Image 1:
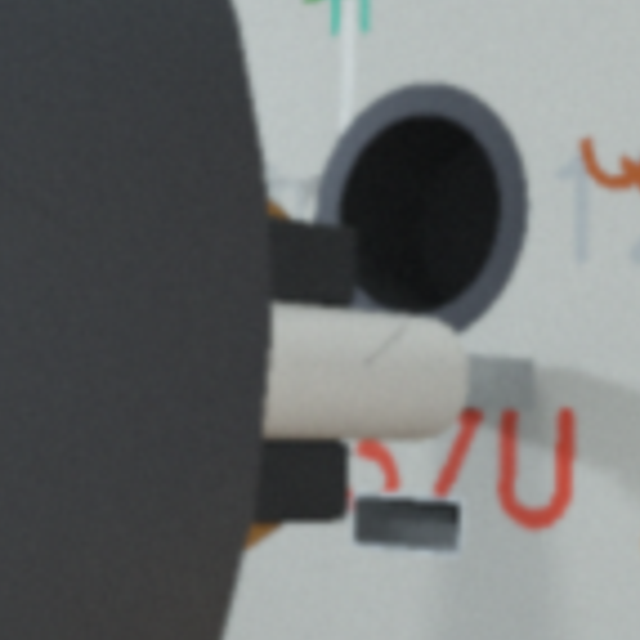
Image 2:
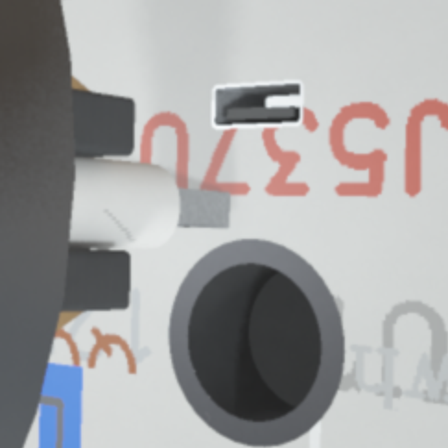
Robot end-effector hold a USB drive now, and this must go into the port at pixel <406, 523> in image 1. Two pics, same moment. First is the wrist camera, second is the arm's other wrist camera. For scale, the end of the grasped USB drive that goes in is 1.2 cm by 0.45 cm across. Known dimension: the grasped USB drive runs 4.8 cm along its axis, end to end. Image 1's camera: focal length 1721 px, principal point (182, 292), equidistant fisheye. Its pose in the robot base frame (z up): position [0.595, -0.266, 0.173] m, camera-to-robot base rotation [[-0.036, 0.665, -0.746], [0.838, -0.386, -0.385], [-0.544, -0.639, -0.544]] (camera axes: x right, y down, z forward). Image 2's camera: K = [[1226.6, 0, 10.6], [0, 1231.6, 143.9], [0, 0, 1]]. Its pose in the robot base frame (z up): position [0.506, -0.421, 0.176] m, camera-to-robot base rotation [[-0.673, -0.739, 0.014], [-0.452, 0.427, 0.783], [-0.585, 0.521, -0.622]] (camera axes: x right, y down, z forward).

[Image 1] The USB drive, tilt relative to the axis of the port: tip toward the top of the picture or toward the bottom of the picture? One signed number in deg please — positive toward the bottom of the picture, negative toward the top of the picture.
0
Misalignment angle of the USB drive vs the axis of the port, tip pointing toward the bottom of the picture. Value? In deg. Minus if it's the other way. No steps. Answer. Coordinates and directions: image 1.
0
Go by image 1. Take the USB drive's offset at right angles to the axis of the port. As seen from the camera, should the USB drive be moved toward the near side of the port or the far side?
far
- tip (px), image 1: (479, 383)
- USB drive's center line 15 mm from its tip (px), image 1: (377, 378)
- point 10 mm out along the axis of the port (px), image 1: (338, 525)
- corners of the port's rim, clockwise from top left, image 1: (355, 493), (461, 501), (459, 553), (353, 544)
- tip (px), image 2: (191, 209)
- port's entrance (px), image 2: (256, 105)
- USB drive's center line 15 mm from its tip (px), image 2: (116, 205)
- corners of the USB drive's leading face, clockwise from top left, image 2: (153, 191), (231, 192), (230, 228), (152, 226)
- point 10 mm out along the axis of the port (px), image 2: (209, 97)
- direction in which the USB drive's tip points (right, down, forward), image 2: [0.69, 0.07, 0.72]
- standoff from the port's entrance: 1 mm
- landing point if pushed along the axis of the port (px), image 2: (197, 210)
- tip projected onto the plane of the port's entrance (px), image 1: (487, 384)
